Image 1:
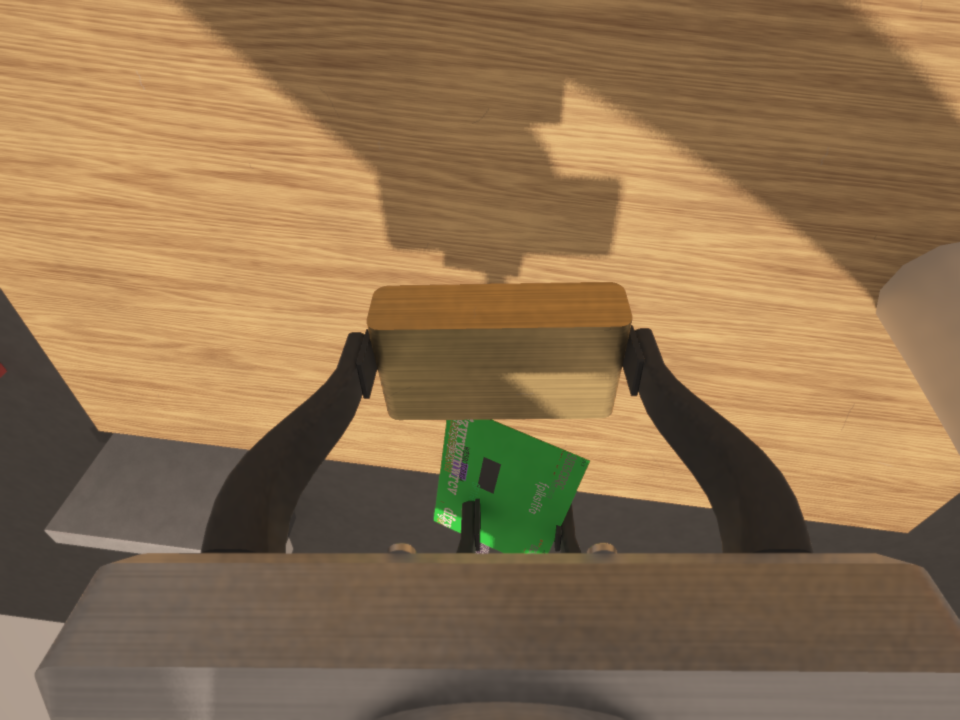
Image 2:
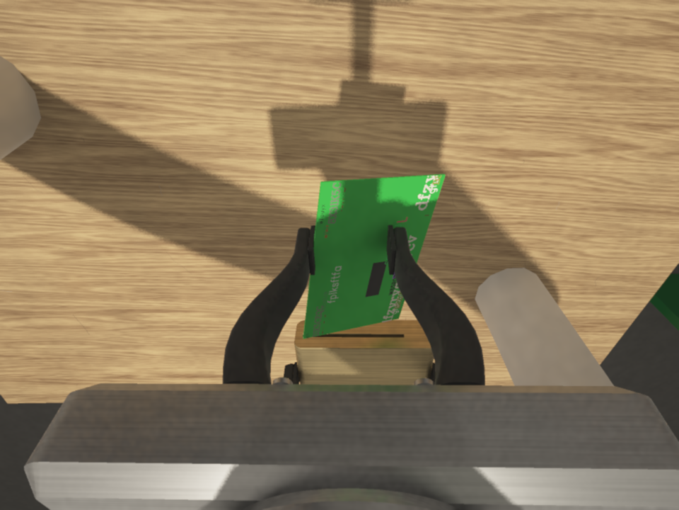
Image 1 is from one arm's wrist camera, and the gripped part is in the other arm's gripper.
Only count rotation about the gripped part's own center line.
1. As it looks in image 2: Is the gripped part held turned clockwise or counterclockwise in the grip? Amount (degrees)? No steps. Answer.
Counterclockwise, 23°
